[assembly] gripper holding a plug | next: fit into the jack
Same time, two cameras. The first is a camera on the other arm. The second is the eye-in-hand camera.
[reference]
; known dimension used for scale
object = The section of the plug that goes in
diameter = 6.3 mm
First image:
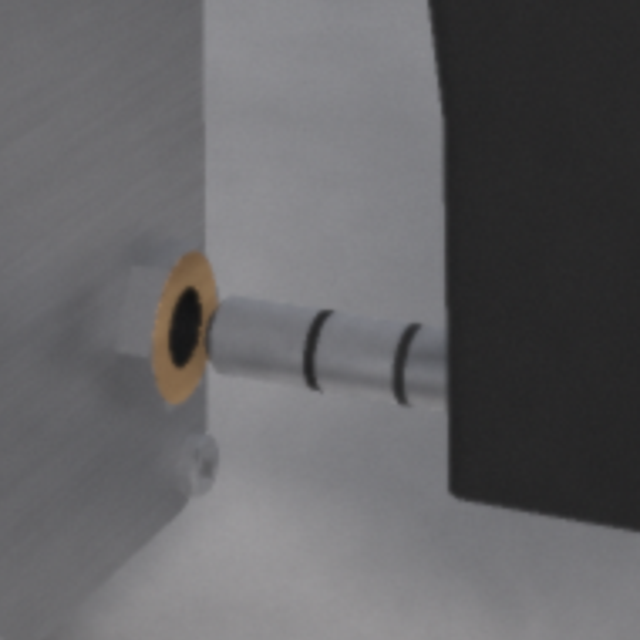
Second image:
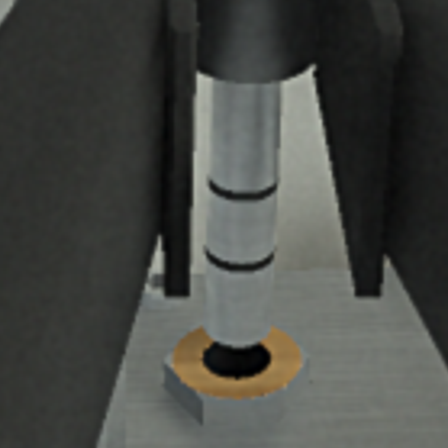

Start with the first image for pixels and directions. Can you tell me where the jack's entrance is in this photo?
[185, 327]
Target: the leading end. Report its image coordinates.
[216, 332]
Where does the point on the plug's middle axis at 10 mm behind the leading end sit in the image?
[331, 351]
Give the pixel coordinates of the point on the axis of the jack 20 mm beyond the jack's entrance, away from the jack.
[421, 362]
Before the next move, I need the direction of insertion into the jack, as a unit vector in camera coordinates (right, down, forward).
[-0.93, -0.09, 0.36]
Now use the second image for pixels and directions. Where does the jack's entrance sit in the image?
[236, 358]
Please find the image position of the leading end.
[236, 333]
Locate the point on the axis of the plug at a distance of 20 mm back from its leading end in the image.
[244, 149]
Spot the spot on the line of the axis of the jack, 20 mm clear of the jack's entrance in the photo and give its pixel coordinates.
[234, 176]
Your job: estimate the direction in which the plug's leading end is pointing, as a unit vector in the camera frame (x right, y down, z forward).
[-0.02, 0.91, 0.41]
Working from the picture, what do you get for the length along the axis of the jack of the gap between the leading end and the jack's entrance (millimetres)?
2.8
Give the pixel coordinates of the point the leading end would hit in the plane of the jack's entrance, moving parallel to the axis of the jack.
[236, 357]
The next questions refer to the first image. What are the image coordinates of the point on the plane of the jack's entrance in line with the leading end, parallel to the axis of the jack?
[185, 328]
